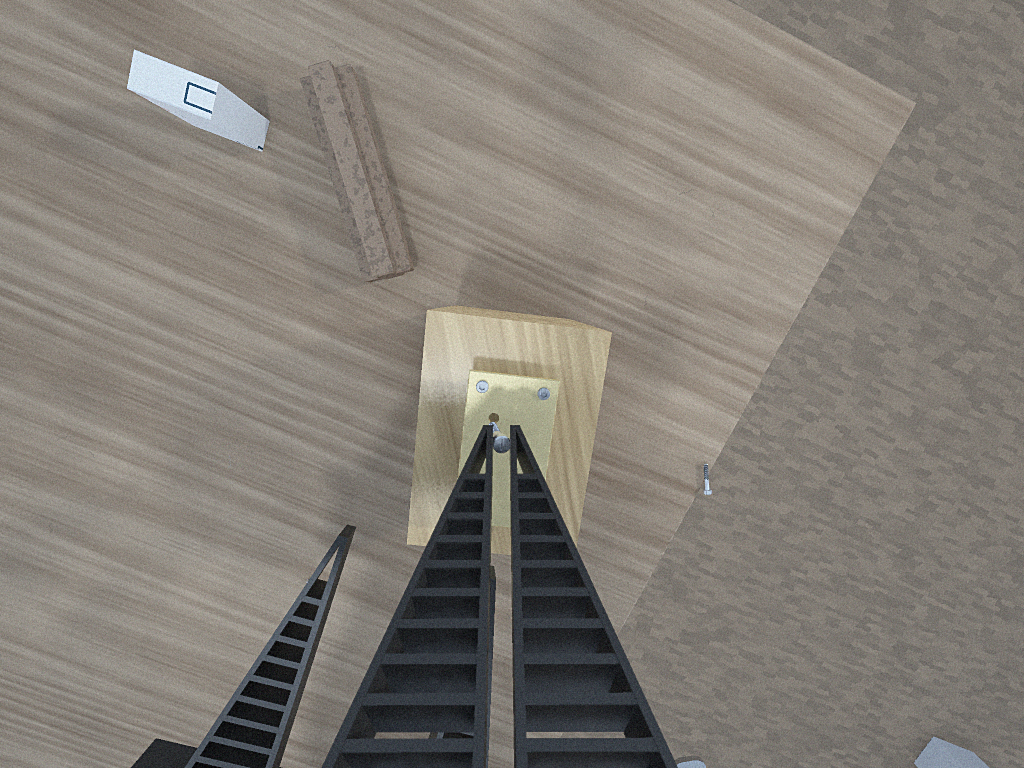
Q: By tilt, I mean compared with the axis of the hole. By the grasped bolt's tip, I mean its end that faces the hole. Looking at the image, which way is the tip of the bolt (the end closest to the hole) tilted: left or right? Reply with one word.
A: left

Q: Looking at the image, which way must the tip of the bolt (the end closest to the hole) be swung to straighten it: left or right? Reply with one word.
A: right
